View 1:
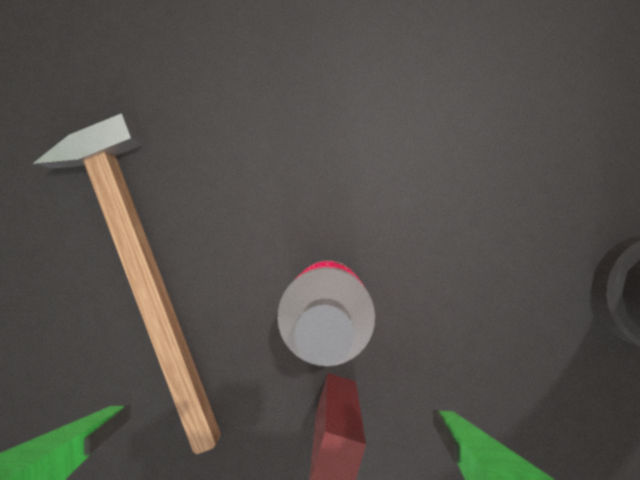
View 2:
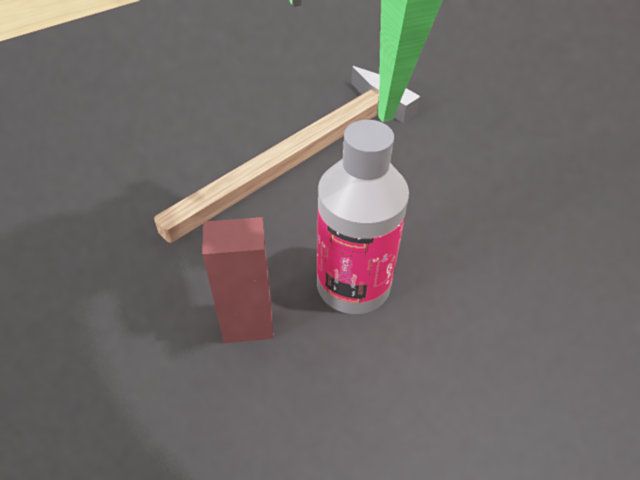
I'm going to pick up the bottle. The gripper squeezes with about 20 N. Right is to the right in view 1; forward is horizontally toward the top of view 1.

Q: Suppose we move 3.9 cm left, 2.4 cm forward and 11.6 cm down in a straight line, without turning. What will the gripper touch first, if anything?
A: The bottle
